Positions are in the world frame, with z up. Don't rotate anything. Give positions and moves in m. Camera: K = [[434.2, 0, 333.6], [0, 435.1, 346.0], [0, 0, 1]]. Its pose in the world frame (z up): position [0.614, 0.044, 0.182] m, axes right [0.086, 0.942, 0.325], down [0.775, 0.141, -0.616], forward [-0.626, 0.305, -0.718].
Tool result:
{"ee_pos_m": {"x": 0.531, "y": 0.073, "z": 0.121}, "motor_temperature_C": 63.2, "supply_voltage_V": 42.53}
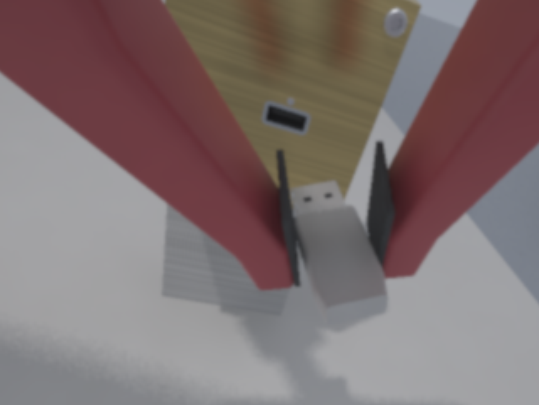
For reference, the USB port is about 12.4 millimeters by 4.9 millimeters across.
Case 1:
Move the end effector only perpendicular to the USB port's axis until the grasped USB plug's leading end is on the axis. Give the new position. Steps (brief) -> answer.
Now at {"x": 0.531, "y": 0.073, "z": 0.121}
Move by {"x": 0.000, "y": -0.006, "z": -0.001}
x: 0.531 + 0.000 = 0.531
y: 0.073 - 0.006 = 0.067
z: 0.121 - 0.001 = 0.120
So: {"x": 0.531, "y": 0.067, "z": 0.120}
